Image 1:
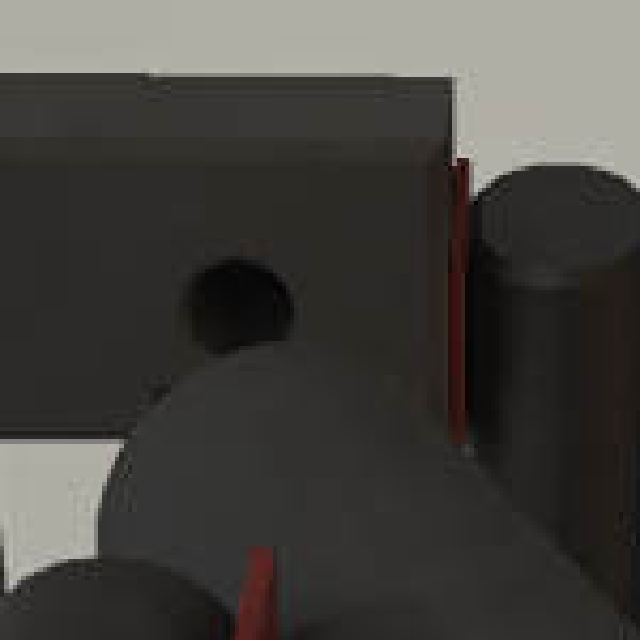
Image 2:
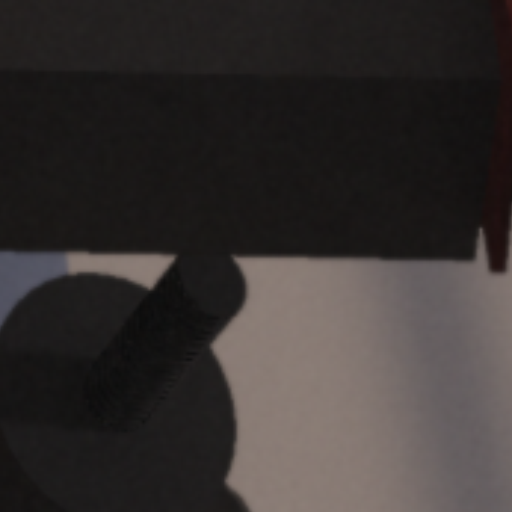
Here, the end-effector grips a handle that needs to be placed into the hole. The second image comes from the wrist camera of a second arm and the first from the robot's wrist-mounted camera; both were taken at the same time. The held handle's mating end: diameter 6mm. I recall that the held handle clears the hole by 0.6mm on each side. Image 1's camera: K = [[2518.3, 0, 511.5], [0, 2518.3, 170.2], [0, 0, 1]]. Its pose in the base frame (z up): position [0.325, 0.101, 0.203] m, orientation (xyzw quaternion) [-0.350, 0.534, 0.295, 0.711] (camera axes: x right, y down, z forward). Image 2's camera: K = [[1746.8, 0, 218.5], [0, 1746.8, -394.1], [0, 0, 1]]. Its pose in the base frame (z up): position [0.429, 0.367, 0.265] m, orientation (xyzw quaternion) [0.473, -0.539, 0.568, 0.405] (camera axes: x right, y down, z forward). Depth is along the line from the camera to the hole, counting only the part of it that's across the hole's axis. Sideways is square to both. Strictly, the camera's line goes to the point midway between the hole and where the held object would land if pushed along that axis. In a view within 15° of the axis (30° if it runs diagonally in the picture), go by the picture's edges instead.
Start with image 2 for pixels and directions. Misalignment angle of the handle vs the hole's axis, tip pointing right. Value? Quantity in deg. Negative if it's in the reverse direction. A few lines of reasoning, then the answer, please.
Tip at (212, 277)
30 mm back along its center line: (47, 481)
If it were straight, that would be at (209, 505)
The difference has a component of 161.9 px left
At about 12.29 px/mm, that's 161.9 / 12.29 = 13.2 mm
Its tail end leans asin(13.2 / 30) = 26° that way, so its tip points right
Answer: 26
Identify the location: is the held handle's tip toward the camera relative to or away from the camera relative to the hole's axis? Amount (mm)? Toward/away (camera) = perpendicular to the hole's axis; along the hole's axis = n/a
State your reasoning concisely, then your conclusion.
Image 2: tip at (212, 277), hole at (177, 150)
Image 1: tip at (181, 418), hole at (239, 315)
Let g be the gap along the axis, d the offset away from image 2's camera, and s the offset to the right in image 2
s ≈ 2.6 mm
In image 2 it looks 8.8 mm out along the axis: 0.63 g - 0.78 d + 0.01 s = 8.8
In image 1 it looks 7.3 mm out along the axis: 0.34 g - 0.89 d + 0.3 s = 7.3
Solving: g = 9.2 mm, d = -3.8 mm
Answer: 3.8 mm toward
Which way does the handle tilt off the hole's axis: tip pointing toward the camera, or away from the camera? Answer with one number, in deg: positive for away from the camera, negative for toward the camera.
-1
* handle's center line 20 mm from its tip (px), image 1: (293, 537)
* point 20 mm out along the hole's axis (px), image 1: (199, 427)
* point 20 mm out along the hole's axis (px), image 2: (178, 321)
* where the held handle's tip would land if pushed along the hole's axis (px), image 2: (213, 194)
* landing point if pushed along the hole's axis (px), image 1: (200, 367)
